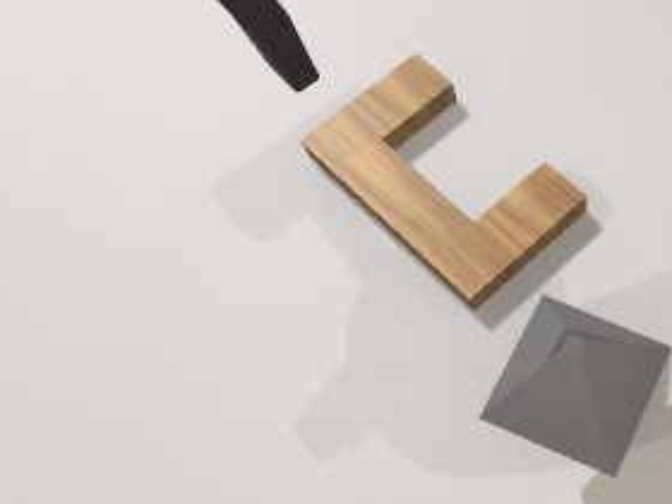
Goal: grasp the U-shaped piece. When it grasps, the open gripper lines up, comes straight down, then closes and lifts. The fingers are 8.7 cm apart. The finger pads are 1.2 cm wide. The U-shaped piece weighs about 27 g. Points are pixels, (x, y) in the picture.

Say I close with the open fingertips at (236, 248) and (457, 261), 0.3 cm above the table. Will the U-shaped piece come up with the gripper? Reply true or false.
false
